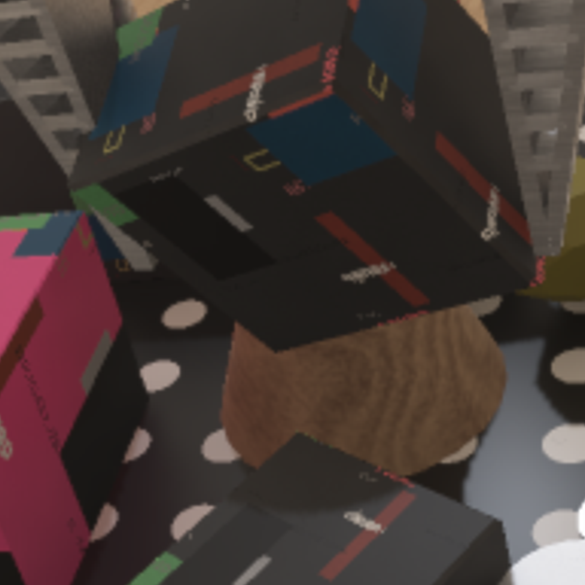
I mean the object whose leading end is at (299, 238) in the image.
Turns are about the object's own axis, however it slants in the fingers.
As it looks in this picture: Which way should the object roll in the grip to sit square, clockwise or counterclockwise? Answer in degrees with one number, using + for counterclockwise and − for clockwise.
-21
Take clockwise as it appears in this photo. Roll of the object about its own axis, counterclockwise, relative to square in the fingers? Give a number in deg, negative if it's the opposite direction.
+21
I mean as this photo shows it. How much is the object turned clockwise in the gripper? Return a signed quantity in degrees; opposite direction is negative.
-21
